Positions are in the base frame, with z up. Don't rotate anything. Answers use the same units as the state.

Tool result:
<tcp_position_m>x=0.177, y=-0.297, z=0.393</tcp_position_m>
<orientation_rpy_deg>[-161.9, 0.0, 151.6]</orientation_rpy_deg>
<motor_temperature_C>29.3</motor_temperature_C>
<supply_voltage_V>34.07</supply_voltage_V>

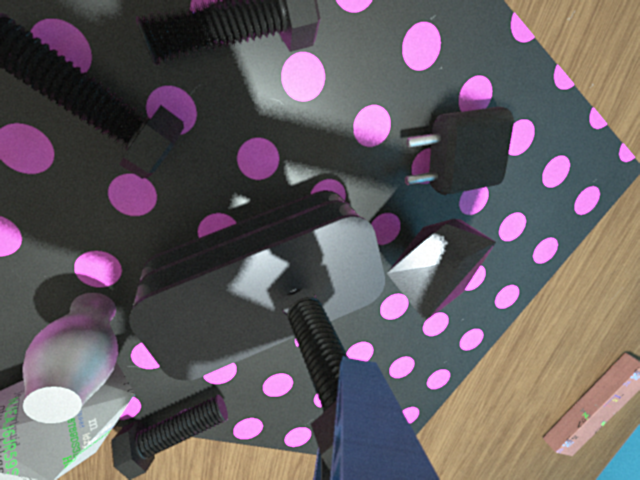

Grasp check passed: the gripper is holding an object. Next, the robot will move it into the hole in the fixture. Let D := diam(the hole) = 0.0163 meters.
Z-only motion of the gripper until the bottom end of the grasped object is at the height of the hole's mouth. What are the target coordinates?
x=0.177, y=-0.297, z=0.384
